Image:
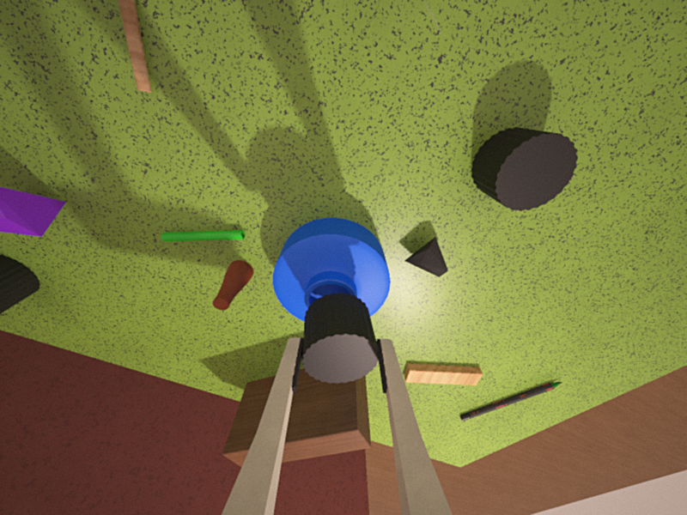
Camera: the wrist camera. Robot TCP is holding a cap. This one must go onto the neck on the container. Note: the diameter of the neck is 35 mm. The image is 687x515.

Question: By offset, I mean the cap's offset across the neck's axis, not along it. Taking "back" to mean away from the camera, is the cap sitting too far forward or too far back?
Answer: too far back

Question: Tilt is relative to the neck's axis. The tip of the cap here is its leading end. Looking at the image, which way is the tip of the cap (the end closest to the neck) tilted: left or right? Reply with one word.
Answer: left

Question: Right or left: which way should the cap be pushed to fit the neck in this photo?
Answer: It should be pushed to the left.

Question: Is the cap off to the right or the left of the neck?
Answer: It's off to the right.
